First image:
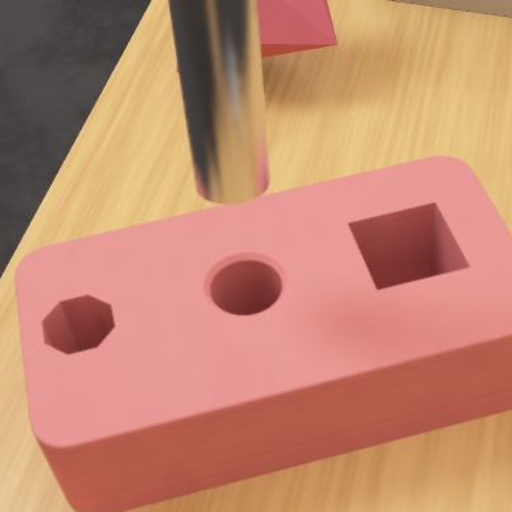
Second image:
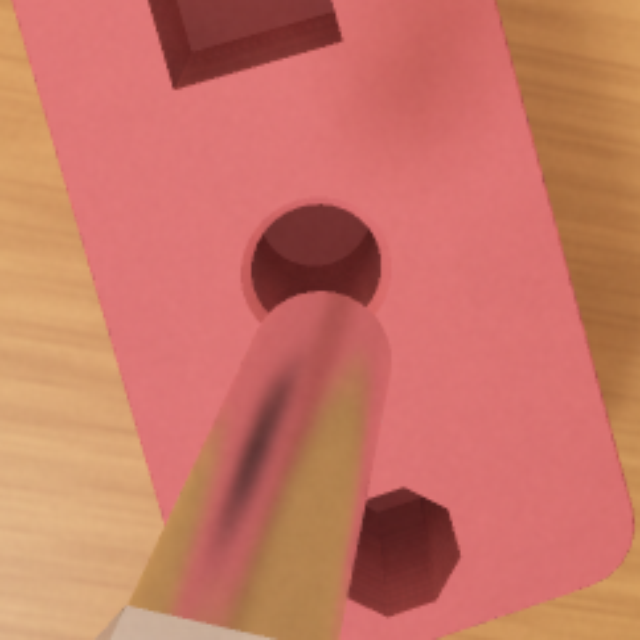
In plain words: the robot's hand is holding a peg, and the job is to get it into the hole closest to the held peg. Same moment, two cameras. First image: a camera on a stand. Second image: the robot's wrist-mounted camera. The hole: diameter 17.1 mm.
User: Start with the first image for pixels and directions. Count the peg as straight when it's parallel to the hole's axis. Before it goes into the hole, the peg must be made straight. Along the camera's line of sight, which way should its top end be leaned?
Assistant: Toward the camera
